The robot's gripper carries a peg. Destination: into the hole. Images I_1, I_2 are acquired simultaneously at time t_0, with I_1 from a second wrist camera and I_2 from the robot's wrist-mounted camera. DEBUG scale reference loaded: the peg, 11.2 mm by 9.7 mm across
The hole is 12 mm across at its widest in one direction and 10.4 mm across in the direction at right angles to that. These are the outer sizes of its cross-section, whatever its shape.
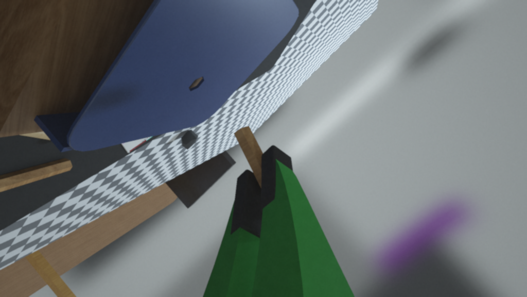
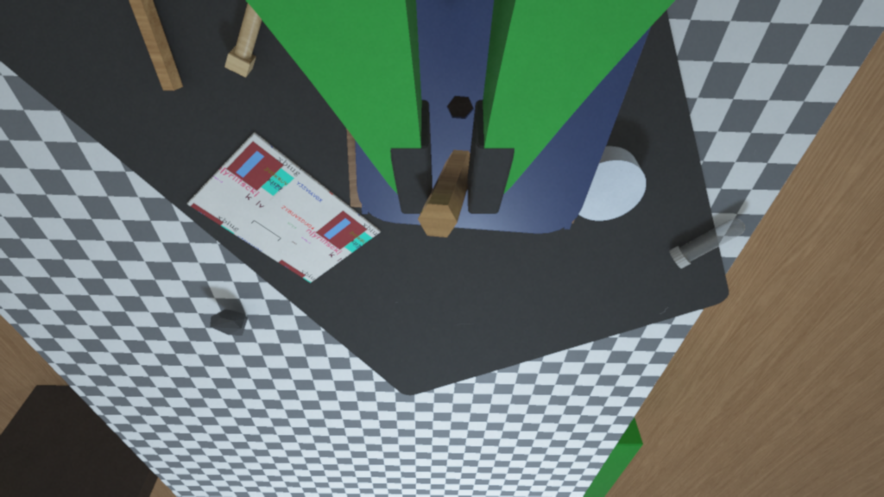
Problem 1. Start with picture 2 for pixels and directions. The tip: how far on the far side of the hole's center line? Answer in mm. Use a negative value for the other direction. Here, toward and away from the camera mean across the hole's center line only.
4
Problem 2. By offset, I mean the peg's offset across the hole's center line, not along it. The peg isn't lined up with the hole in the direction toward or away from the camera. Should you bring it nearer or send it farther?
Nearer
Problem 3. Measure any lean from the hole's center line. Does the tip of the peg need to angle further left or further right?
Further left
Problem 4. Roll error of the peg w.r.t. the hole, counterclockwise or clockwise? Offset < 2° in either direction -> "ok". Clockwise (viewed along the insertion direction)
Counterclockwise
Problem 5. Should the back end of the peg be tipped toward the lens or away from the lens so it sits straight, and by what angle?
Away from the lens, 15°
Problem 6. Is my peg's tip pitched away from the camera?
Yes.
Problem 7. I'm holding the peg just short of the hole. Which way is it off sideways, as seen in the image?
Left.
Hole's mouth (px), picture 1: (196, 83)
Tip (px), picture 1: (241, 130)
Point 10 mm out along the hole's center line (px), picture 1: (208, 96)
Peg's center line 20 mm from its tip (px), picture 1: (257, 161)
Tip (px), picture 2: (460, 162)
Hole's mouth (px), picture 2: (460, 107)
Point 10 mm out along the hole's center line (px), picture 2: (460, 118)
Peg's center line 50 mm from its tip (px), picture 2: (439, 215)
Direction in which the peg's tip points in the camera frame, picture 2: [0.16, -0.46, 0.87]
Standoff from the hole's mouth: 37 mm
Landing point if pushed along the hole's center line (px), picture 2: (458, 117)
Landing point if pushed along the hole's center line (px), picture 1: (200, 84)
